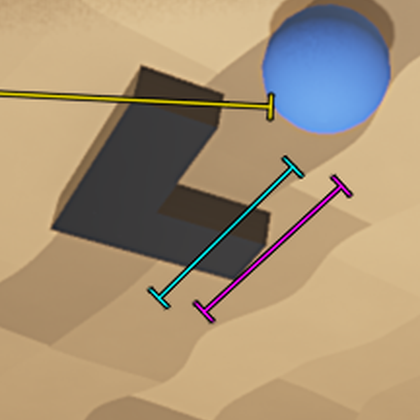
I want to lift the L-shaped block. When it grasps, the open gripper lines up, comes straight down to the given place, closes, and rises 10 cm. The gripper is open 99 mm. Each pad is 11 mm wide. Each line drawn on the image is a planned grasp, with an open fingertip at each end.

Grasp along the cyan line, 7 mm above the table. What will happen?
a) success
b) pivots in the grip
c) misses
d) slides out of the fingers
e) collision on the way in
a
